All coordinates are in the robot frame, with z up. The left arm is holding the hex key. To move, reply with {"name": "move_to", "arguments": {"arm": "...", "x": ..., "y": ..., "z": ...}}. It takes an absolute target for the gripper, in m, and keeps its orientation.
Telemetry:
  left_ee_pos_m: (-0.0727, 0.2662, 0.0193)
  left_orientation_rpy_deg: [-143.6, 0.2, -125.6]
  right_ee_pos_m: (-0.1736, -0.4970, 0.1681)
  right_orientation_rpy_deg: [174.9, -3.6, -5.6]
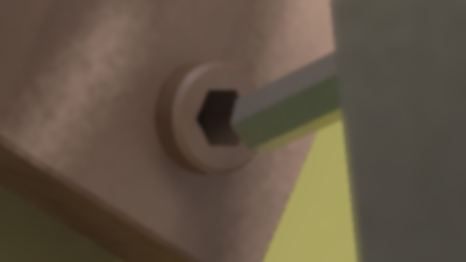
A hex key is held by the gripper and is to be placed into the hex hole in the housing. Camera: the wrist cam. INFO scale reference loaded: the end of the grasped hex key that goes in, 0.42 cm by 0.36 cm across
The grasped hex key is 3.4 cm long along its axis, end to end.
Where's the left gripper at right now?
(-0.0727, 0.2662, 0.0193)

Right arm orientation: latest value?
[174.9, -3.6, -5.6]

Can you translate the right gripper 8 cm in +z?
{"name": "move_to", "arguments": {"arm": "right", "x": -0.1736, "y": -0.4970, "z": 0.2481}}

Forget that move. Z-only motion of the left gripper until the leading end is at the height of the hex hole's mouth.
{"name": "move_to", "arguments": {"arm": "left", "x": -0.0727, "y": 0.2662, "z": 0.0157}}
